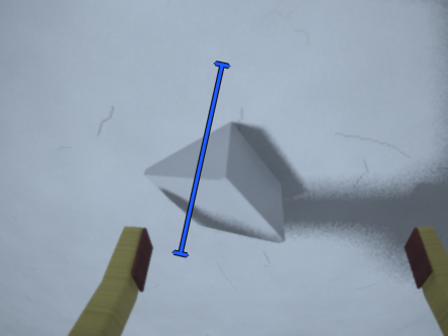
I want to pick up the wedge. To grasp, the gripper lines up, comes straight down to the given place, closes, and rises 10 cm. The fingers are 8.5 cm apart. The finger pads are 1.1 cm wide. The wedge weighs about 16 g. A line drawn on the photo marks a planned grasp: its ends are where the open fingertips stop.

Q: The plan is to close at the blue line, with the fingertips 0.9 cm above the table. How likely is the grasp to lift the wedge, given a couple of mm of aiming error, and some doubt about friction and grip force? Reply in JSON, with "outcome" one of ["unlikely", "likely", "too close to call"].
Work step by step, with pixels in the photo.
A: Open fingertips: (180, 253) and (222, 64)
Way in: clear.
The fingers overlap it by 1.6 cm from their tips.
They meet a corner or a slope.
That's too steep for friction to hold.
Answer: {"outcome": "unlikely"}
